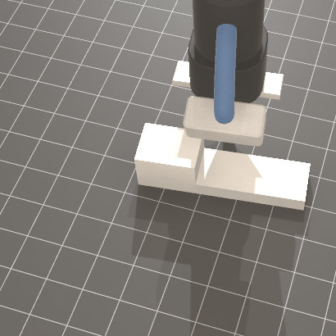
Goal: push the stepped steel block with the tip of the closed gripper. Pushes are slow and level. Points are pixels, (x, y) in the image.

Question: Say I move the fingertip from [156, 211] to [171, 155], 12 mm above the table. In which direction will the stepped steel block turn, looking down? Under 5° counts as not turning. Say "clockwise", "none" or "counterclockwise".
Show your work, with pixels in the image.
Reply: In the image, it goes mostly up.
The center of mass is at [203, 166].
The push's line passes left of the center of mass.
Pushing up, left of the center of mass, turns it clockwise.
Answer: clockwise
